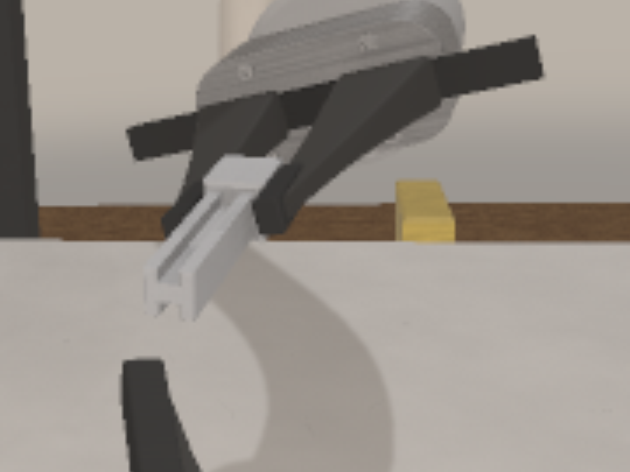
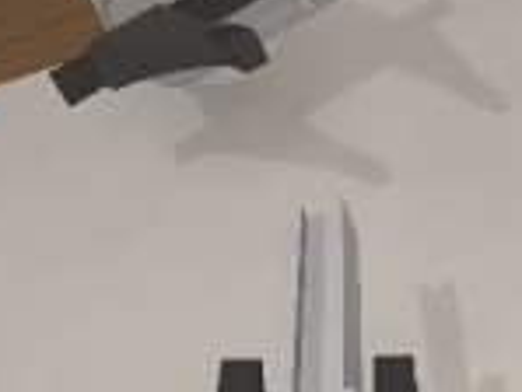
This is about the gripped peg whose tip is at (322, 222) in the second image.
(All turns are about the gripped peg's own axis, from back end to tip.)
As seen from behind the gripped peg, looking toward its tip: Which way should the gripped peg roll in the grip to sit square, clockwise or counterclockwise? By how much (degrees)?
Clockwise, 15°
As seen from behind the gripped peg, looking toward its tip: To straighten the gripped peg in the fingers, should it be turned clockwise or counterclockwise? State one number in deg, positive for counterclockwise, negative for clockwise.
-15
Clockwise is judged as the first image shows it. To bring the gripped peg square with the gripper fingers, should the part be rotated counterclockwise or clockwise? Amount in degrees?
Counterclockwise, 15°
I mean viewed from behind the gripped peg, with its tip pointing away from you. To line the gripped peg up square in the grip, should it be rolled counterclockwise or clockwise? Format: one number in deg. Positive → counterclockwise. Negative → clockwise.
-15
